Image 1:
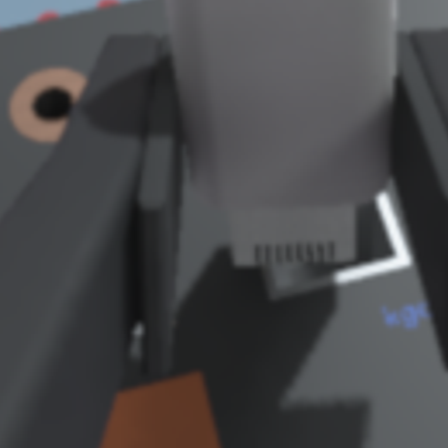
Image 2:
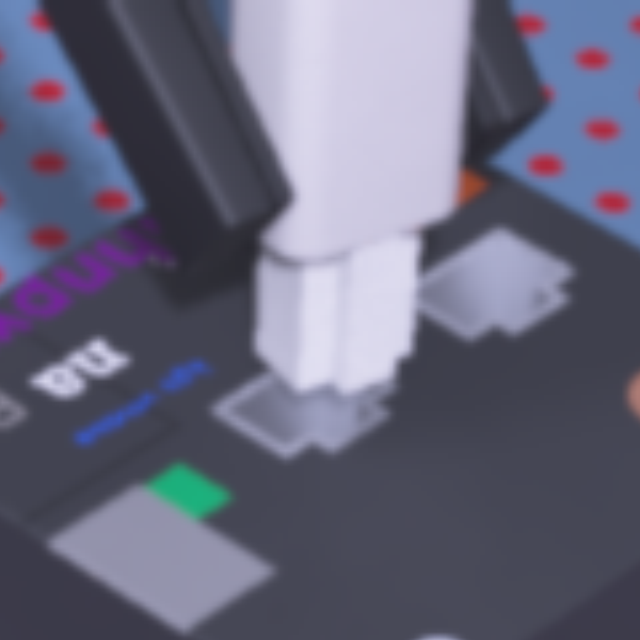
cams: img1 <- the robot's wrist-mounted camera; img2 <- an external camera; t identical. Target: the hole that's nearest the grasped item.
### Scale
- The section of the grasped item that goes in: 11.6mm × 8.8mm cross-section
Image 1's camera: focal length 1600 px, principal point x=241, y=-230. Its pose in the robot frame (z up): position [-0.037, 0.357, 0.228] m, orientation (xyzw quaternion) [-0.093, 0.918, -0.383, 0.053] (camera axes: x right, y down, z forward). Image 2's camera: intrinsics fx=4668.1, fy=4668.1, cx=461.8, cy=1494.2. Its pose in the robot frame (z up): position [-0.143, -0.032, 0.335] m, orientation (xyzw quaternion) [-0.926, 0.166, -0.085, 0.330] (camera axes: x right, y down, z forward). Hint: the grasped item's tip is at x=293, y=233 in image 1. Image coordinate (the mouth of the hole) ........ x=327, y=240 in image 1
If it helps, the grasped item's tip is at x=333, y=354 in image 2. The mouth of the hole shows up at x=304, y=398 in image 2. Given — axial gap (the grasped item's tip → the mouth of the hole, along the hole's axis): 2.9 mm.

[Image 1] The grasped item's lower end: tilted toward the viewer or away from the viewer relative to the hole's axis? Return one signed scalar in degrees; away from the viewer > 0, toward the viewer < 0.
0
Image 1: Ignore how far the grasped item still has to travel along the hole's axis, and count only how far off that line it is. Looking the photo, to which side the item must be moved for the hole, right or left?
Right
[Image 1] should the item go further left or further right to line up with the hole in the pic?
further right
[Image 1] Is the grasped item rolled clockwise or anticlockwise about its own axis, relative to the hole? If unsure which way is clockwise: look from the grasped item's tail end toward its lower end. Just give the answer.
clockwise
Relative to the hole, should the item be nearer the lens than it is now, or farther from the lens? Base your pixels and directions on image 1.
Farther
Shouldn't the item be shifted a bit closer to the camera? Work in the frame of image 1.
No
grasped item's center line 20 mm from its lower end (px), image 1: x=287, y=118
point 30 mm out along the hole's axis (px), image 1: x=331, y=63
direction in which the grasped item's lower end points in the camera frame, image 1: [0.05, 0.71, 0.70]
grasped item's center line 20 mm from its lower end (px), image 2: x=344, y=153
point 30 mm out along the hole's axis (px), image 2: x=312, y=97
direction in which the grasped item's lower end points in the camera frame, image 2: [-0.07, 0.65, 0.76]
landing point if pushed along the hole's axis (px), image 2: x=332, y=381
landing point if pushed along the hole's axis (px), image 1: x=293, y=248
